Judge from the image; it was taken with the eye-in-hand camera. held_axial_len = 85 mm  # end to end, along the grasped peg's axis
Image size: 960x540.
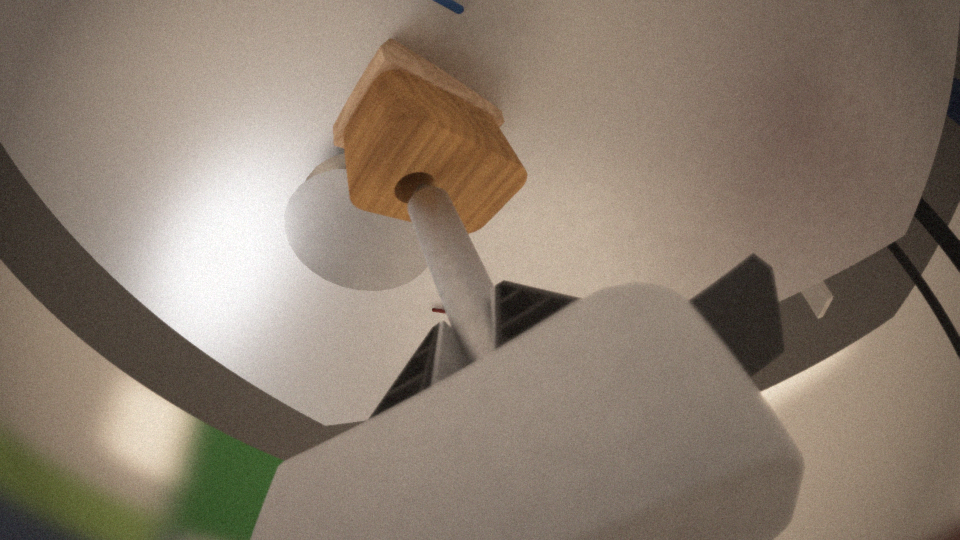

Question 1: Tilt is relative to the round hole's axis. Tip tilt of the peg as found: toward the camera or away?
As found, the tip is tilted 4° away from the camera.
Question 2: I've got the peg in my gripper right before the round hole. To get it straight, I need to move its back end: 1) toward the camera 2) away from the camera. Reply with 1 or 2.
2
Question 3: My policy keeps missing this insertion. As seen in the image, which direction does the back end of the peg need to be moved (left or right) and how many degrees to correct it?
Left, 3 degrees
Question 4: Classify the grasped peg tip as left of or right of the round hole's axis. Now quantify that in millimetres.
2.4 mm right
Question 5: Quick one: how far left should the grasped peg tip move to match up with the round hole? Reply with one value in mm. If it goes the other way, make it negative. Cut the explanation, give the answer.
2.4
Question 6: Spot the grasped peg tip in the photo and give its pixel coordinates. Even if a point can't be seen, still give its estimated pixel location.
[422, 188]
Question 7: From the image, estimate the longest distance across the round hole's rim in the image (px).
43
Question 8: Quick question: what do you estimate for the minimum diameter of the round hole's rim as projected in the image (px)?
30
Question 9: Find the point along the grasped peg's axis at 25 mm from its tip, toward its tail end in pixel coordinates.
[440, 231]
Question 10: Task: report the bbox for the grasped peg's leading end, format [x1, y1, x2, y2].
[416, 184, 427, 192]
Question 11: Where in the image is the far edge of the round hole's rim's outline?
[420, 202]
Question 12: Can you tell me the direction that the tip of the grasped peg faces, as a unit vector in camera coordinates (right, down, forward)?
[-0.36, -0.75, 0.55]
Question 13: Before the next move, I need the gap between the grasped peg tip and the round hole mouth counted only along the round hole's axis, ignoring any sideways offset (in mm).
1.2
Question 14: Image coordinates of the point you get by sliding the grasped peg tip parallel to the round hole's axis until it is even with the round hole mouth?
[421, 186]
